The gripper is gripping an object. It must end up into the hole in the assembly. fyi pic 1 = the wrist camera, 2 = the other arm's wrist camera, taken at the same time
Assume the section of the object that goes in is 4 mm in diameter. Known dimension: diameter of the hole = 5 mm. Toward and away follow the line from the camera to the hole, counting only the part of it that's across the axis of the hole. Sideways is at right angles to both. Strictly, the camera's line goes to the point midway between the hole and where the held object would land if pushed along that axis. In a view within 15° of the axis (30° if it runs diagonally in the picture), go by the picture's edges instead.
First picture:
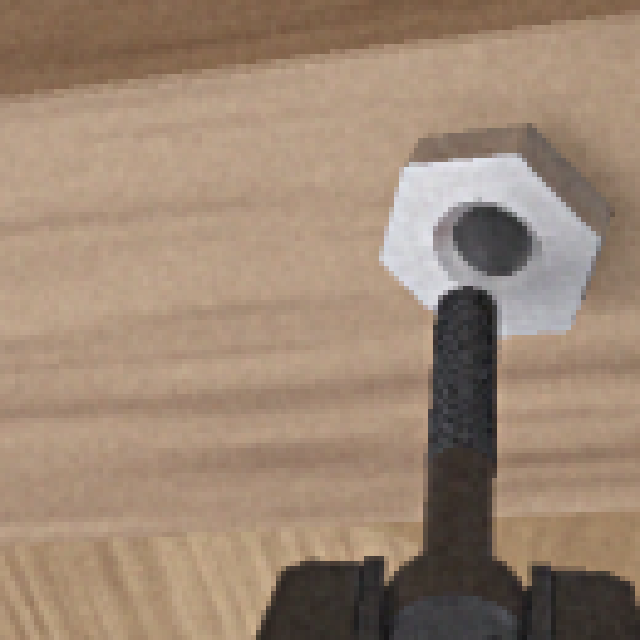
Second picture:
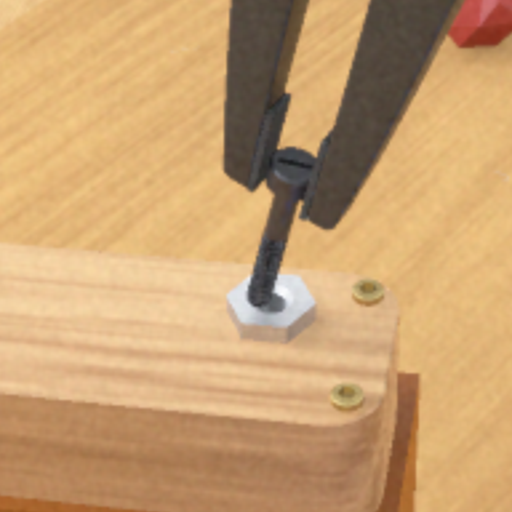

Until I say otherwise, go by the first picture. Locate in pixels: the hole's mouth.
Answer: (487, 249)

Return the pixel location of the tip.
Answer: (467, 311)

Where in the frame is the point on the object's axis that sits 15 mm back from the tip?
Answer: (461, 471)

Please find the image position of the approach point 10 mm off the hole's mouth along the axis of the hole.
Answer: (440, 343)

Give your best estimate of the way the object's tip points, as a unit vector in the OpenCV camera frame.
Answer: [0.00, -0.65, 0.76]

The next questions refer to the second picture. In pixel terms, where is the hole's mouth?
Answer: (270, 299)

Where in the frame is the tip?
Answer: (258, 298)

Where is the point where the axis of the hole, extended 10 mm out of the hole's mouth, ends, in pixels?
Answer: (269, 249)

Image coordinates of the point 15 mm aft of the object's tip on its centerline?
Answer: (276, 233)

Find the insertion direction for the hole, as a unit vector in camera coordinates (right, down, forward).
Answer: [0.03, 0.70, 0.71]

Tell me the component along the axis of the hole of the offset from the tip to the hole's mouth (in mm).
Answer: 2

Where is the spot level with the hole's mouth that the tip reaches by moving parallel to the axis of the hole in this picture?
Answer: (258, 309)

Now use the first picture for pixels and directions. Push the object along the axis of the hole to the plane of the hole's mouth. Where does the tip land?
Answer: (477, 290)

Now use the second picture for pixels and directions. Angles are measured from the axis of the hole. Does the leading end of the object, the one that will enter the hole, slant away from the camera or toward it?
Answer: away

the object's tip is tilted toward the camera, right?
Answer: no

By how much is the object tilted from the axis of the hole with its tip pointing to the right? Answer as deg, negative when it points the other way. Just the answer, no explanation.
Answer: -12

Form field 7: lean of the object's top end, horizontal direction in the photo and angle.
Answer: Right, 12°

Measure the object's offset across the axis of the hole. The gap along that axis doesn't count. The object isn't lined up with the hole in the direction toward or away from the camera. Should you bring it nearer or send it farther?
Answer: Farther

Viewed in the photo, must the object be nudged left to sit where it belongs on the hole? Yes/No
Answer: No

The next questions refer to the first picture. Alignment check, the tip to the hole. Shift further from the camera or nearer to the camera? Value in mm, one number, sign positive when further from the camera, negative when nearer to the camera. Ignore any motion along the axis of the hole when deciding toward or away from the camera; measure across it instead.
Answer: -3

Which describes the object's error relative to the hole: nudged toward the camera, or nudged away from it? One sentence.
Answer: It's nudged away from the camera.
